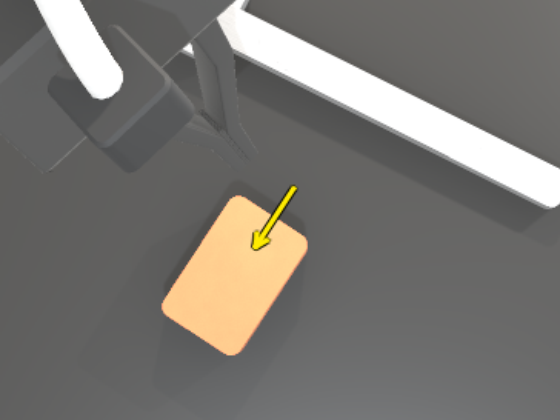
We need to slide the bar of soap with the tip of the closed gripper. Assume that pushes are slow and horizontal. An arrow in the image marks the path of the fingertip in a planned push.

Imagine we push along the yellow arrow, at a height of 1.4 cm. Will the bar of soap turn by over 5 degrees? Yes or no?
No
